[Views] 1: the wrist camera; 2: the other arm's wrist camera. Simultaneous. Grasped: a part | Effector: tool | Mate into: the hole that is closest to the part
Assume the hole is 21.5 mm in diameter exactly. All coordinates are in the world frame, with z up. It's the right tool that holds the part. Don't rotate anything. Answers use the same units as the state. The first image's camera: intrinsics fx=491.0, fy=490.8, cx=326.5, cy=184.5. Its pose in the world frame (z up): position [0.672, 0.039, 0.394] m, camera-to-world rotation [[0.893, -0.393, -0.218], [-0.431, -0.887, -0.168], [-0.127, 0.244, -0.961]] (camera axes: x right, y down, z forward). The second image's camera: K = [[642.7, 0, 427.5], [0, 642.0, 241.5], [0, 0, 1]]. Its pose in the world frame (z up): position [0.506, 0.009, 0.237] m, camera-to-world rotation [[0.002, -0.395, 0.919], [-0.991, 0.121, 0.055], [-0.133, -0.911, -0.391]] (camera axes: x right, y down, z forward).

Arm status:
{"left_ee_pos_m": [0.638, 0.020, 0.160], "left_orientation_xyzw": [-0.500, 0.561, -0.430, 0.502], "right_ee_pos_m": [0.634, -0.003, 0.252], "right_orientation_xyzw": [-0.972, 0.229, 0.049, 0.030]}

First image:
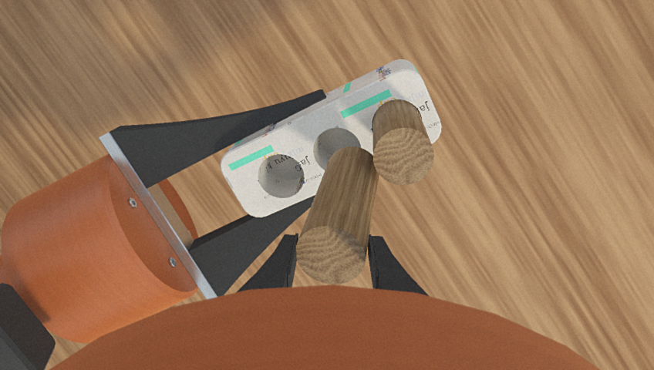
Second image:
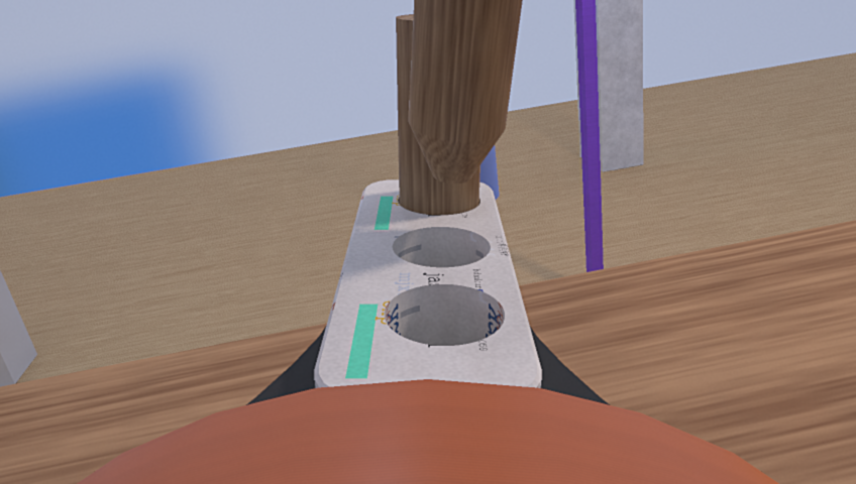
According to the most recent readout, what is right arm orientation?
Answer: [-0.972, 0.229, 0.049, 0.030]
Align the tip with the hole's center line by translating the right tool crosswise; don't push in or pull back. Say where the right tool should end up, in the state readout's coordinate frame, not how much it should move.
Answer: [0.625, -0.001, 0.252]
